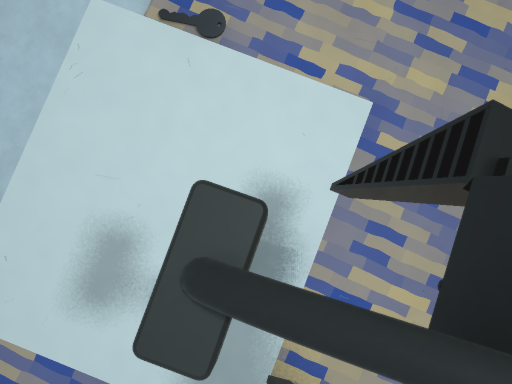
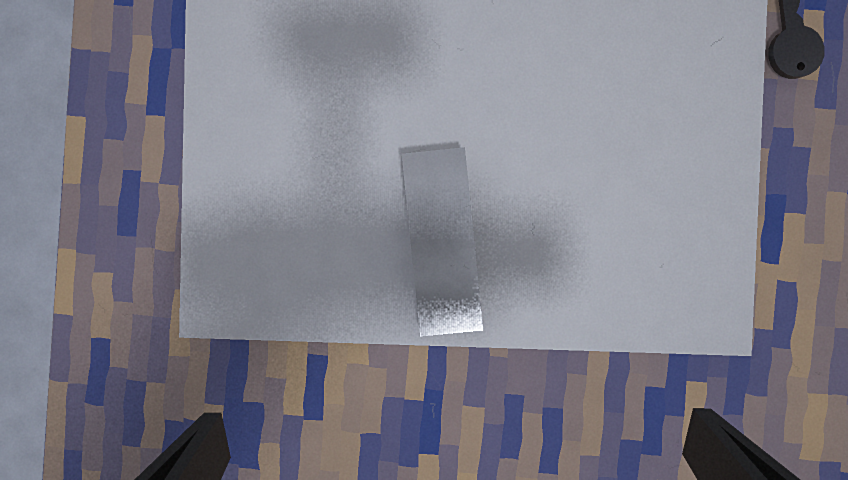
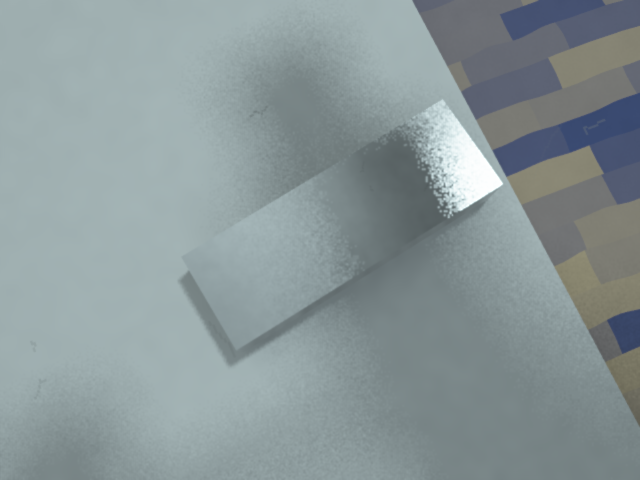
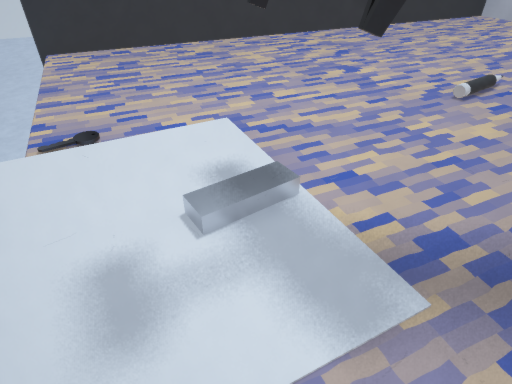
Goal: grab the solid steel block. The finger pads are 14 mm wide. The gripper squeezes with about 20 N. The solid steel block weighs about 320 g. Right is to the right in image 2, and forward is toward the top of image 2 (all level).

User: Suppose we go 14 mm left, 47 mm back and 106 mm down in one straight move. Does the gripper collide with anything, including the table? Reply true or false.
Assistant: false
